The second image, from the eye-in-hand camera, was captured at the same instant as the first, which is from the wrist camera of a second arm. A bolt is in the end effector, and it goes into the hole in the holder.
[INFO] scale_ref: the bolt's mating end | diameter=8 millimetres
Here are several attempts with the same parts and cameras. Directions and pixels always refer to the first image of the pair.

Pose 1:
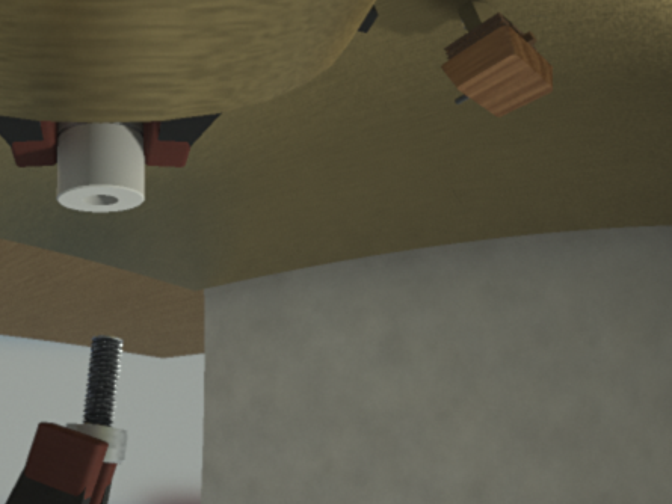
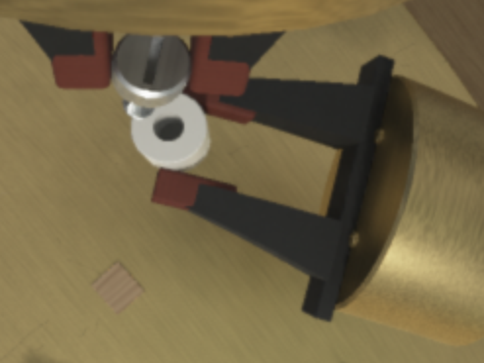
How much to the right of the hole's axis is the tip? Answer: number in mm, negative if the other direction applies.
2
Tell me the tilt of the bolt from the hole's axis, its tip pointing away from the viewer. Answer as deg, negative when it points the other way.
12.3
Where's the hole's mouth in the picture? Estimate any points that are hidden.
(100, 200)
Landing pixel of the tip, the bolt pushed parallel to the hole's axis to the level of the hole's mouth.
(107, 203)

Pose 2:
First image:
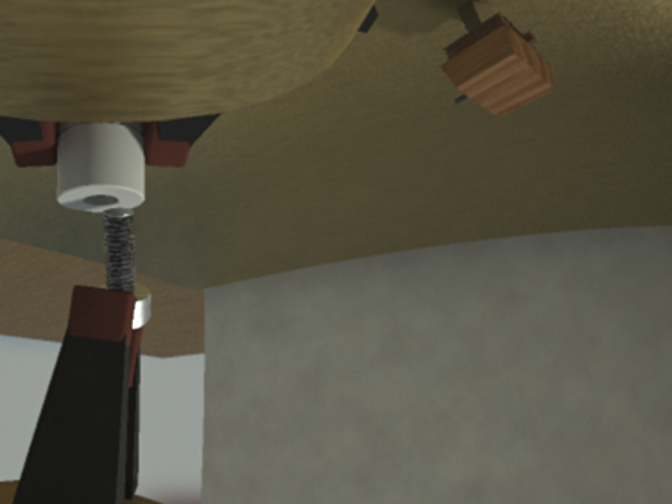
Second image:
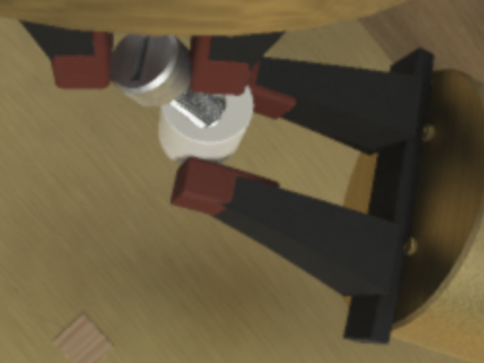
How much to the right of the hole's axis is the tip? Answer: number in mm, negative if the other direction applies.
4
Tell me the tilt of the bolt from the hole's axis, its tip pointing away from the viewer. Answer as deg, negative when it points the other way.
-30.5
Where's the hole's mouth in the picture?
(100, 200)
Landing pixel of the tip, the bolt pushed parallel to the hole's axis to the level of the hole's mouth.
(118, 199)

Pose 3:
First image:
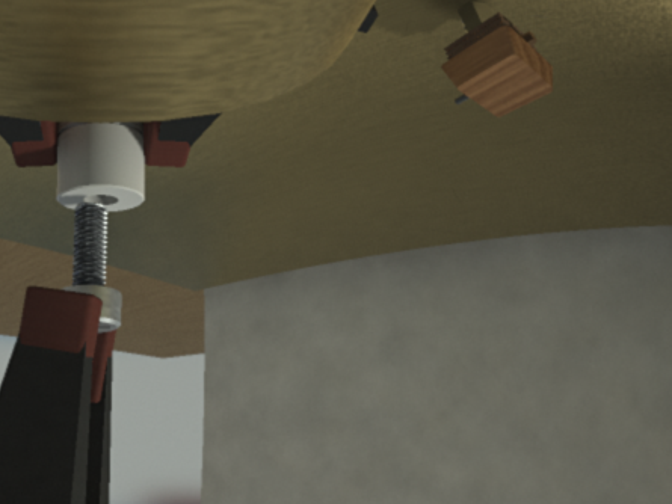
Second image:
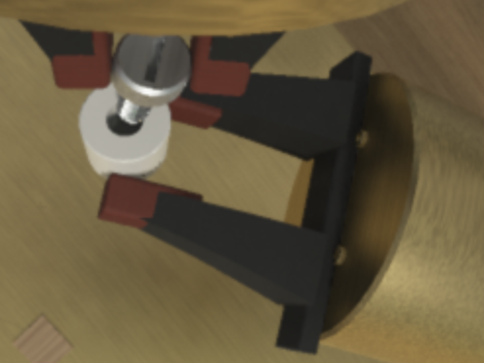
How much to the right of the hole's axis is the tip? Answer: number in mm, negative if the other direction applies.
-2
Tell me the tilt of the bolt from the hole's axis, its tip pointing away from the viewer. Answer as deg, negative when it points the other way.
8.3
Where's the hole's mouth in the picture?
(100, 200)
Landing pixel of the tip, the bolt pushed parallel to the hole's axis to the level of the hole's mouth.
(90, 198)

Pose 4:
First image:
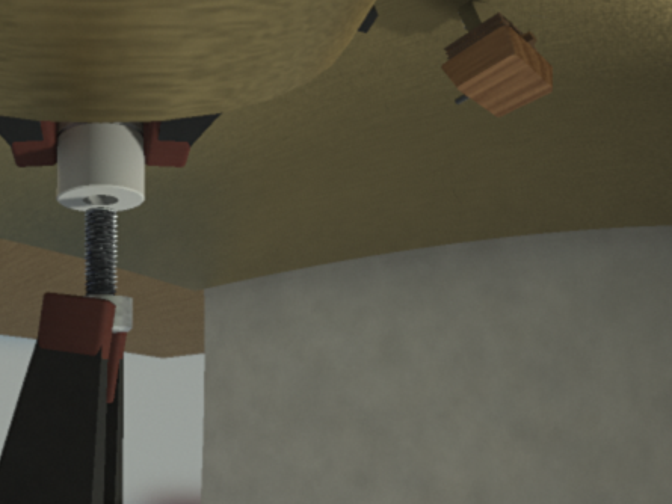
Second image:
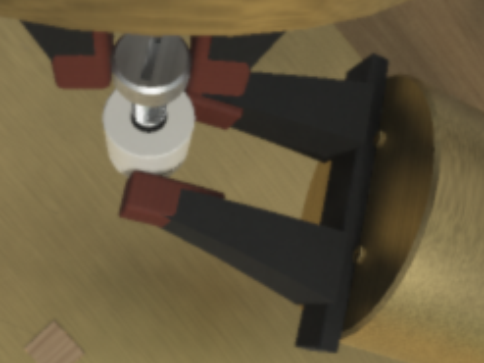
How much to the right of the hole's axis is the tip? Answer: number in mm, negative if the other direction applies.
0
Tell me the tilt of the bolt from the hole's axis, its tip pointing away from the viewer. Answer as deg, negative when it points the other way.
0.0
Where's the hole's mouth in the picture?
(100, 200)
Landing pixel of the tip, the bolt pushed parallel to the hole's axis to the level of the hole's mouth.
(100, 200)

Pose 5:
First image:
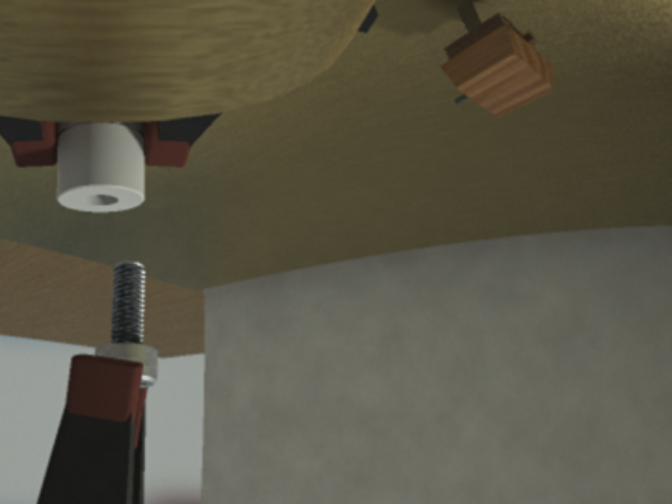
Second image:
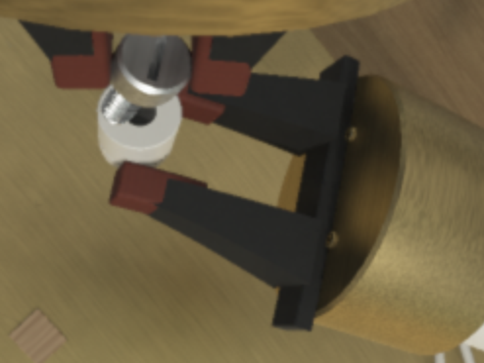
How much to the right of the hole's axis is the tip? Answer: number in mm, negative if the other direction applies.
7
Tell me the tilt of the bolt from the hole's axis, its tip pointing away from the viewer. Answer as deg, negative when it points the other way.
13.4
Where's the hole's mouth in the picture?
(100, 200)
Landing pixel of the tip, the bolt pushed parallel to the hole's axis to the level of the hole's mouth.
(128, 205)

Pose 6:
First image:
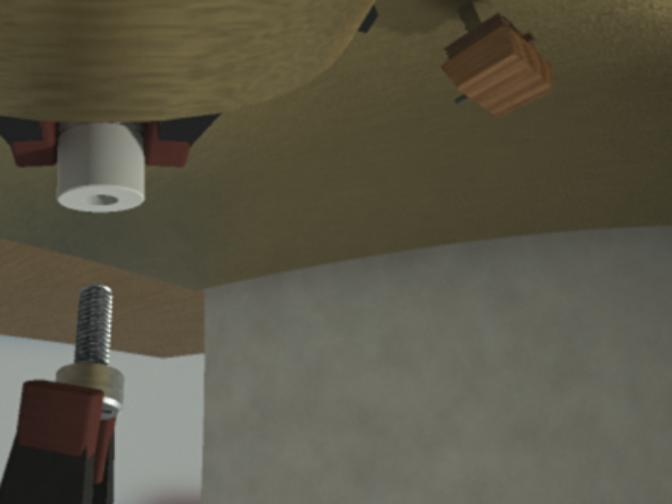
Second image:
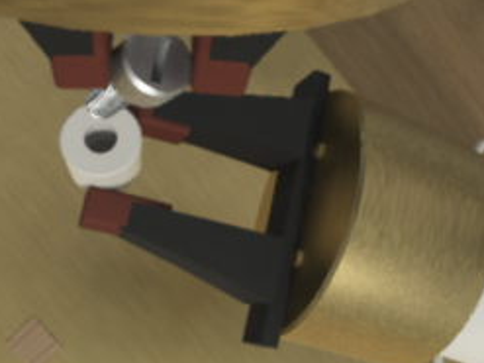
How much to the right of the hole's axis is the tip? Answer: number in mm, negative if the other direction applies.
-1
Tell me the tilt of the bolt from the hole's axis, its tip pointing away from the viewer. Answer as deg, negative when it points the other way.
25.0
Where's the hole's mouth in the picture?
(100, 200)
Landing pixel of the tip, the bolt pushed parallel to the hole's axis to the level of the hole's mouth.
(96, 198)
